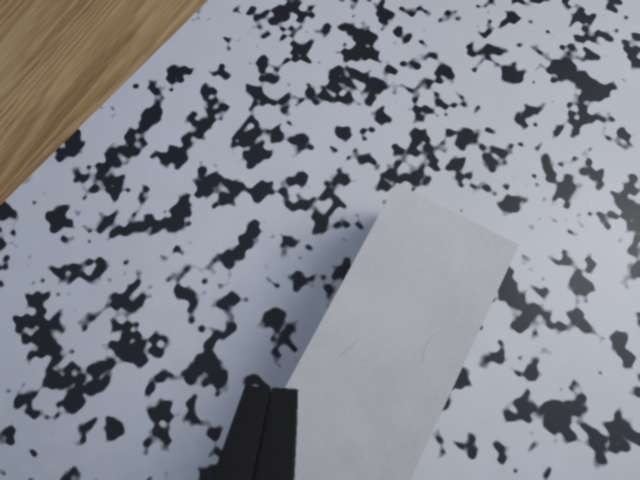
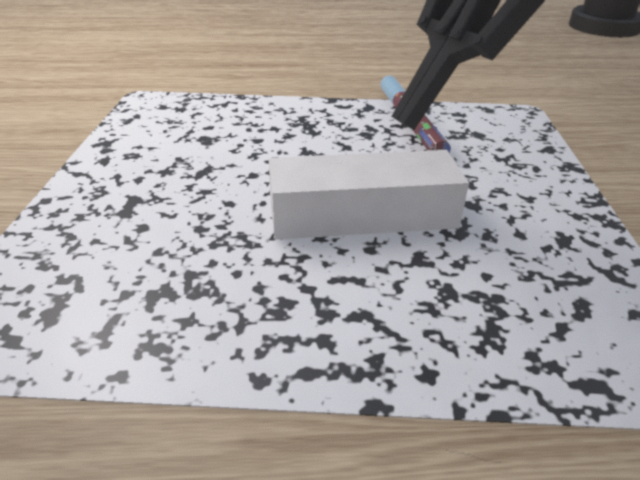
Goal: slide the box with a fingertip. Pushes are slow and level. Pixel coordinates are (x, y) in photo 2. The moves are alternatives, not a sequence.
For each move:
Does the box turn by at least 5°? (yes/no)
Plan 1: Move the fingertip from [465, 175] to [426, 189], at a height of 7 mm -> no
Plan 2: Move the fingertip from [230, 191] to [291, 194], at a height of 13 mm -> no
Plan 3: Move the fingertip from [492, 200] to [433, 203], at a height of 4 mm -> no
